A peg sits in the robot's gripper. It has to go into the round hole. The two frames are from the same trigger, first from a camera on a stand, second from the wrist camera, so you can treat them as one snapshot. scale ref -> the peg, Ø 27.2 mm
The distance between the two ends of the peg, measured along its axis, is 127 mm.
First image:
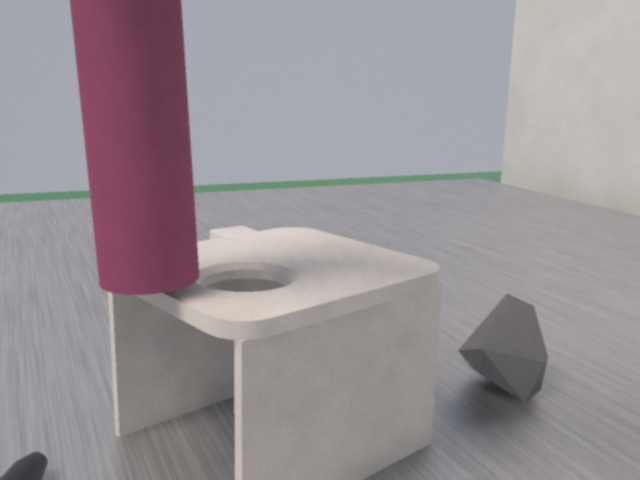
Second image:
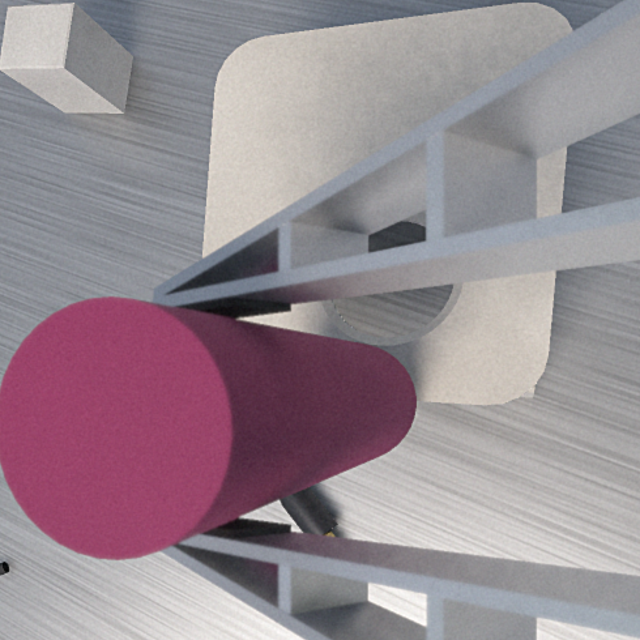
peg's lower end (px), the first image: [150, 279]
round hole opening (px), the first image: [246, 275]
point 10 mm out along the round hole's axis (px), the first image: [246, 243]
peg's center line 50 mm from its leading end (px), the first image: [134, 95]
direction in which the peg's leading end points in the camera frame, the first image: [0.02, 0.97, 0.24]
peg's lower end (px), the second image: [353, 402]
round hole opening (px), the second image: [388, 276]
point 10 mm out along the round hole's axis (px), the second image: [381, 270]
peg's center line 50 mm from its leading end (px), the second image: [297, 408]
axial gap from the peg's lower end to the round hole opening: 3 mm
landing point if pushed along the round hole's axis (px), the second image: [355, 402]
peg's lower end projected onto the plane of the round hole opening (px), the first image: [150, 290]

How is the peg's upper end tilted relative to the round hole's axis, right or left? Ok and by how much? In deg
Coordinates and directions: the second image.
left, 1 degree

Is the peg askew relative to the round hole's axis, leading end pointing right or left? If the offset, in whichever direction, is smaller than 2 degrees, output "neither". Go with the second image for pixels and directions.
neither

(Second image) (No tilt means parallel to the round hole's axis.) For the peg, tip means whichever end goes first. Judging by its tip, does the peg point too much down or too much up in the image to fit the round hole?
up

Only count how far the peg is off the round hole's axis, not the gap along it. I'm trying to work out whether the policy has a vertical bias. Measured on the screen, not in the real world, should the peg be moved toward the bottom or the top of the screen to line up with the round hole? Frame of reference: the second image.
Top

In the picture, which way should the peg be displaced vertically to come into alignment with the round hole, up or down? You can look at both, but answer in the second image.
Up
